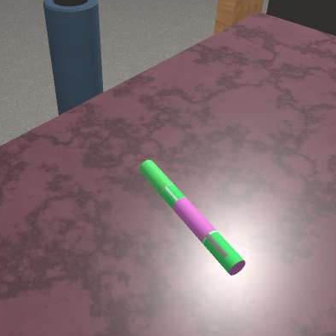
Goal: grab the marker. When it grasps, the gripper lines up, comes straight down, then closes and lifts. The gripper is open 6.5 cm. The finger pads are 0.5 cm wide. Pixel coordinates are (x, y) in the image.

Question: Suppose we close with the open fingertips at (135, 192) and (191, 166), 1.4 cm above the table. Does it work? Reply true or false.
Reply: false
